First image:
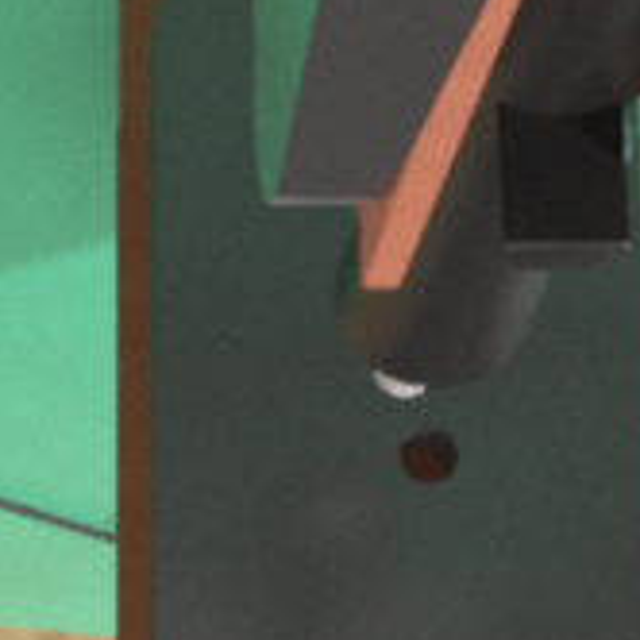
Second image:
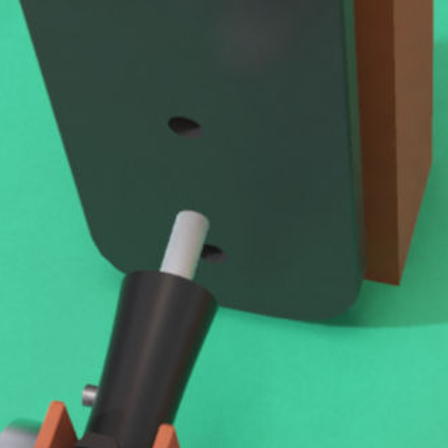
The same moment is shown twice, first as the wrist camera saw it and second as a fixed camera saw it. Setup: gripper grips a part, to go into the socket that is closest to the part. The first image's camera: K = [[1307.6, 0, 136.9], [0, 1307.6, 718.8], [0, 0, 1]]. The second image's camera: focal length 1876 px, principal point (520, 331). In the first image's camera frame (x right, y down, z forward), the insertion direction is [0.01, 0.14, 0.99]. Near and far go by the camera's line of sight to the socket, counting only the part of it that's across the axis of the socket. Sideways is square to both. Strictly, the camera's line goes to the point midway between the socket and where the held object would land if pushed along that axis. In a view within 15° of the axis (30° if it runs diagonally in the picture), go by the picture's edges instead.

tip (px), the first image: (402, 369)
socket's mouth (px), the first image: (428, 455)
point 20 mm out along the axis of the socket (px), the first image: (506, 326)
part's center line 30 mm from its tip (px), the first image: (536, 47)
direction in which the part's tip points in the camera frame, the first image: [0.03, 0.14, 0.99]
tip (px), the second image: (193, 219)
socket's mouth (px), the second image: (185, 127)
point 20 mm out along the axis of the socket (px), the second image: (133, 279)
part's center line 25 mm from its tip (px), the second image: (131, 421)
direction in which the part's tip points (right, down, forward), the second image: [0.18, -0.87, 0.47]
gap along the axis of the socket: 10.3 mm
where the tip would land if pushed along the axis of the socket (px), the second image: (218, 142)
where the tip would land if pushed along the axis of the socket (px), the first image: (374, 430)
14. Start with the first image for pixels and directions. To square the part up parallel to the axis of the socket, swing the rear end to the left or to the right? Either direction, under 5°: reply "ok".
ok
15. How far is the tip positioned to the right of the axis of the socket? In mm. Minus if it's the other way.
-4.1
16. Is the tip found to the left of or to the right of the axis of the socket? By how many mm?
left, 4.1 mm
